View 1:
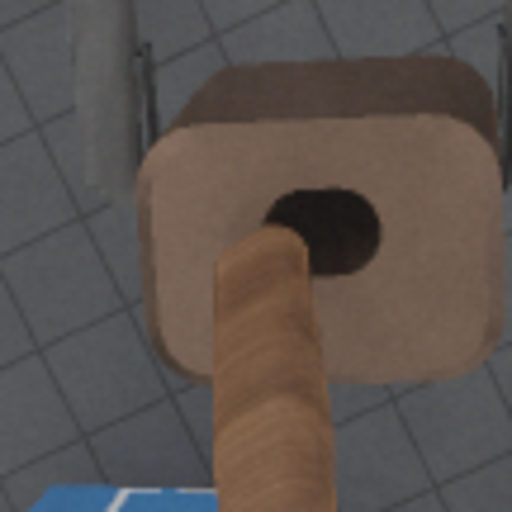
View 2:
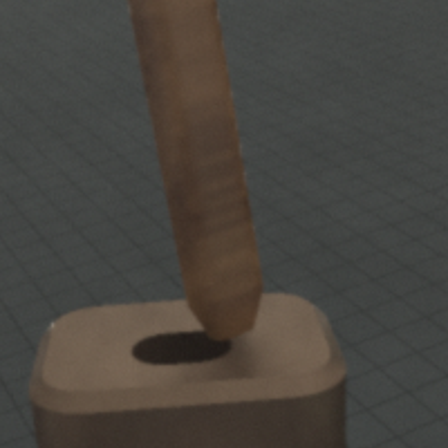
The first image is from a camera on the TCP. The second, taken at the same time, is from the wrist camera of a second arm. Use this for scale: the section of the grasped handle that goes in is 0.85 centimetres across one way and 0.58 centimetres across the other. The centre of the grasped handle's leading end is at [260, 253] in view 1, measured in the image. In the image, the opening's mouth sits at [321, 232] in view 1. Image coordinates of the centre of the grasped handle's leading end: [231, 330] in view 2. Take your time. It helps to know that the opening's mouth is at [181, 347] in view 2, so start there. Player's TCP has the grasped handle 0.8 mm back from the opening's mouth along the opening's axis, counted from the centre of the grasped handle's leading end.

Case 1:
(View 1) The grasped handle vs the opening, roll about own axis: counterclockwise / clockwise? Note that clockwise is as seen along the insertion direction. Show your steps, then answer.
Across its leading end, its midline runs from [236, 268] to [284, 238]
Matched to the opening, that would run from [231, 255] to [289, 251]
So it's rolled about 28° counterclockwise
So: counterclockwise
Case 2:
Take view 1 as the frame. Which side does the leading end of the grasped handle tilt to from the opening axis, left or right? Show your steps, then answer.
Leading end at [260, 253]
50 mm back along its center line: [274, 463]
If it were straight, that would be at [185, 437]
The difference has a component of 88.5 px right
At about 15.32 px/mm, that's 88.5 / 15.32 = 5.8 mm
Its back end leans asin(5.8 / 50) = 7° that way, so its leading end points left
So: left
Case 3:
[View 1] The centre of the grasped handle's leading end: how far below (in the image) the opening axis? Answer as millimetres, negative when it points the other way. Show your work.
Leading end at [260, 253], opening at [321, 232]
Gap along the axis ≈ 0.8 mm
Pushed straight in, it lands at [261, 251]
Its miss has a component of 19.5 px down in the image
Scale that way ≈ 11.03 px/mm
Offset = 19.5 / 11.03 = 1.8 mm
So: 1.8
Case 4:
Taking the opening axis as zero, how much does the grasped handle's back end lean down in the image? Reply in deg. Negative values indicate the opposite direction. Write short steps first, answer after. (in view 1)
Leading end at [260, 253]
50 mm back along its center line: [274, 463]
If it were straight, that would be at [185, 437]
The difference has a component of 25.2 px down in the image
At about 14.53 px/mm, that's 25.2 / 14.53 = 1.7 mm
Its back end leans asin(1.7 / 50) = 2° that way, so its leading end points up in the image
So: 2
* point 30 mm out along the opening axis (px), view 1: [293, 325]
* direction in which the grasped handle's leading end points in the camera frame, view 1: [-0.02, -0.34, 0.94]
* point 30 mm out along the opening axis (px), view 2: [158, 53]
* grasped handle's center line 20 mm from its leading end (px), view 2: [198, 145]
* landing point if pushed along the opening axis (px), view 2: [232, 337]
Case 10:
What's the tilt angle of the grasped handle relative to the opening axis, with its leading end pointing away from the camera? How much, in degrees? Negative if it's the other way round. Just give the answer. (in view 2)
-2
